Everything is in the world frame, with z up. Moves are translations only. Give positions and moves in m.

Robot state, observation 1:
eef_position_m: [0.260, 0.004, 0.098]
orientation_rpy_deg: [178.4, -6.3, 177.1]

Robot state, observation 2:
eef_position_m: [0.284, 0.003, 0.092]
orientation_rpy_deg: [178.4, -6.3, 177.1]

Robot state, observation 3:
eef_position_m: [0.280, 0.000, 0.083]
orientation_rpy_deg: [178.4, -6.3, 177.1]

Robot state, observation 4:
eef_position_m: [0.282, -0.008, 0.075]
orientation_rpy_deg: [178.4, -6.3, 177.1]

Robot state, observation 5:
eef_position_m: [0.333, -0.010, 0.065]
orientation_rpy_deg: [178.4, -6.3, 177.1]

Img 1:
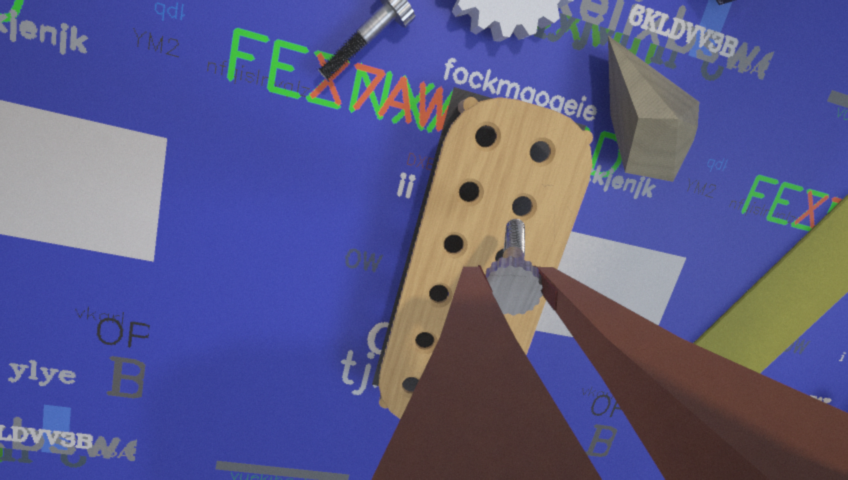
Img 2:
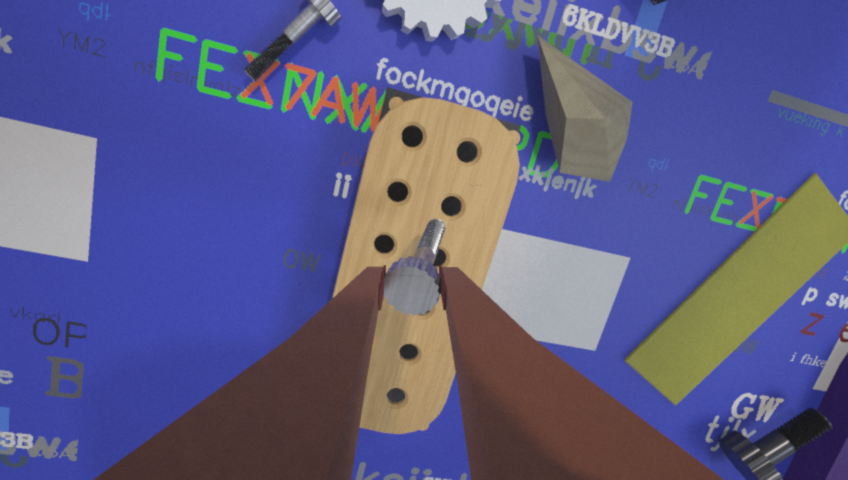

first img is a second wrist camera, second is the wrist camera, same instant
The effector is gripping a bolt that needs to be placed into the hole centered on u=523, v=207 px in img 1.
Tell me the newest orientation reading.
[178.4, -6.3, 177.1]
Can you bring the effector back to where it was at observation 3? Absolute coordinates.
[0.280, 0.000, 0.083]
